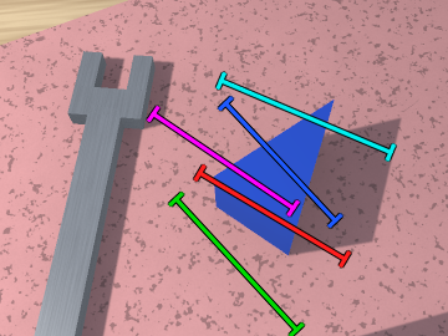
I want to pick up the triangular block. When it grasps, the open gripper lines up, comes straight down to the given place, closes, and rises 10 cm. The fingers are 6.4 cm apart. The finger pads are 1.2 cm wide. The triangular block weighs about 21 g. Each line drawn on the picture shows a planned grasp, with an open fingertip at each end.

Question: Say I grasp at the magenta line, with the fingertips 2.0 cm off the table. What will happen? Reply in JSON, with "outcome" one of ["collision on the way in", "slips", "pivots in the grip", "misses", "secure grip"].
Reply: {"outcome": "collision on the way in"}
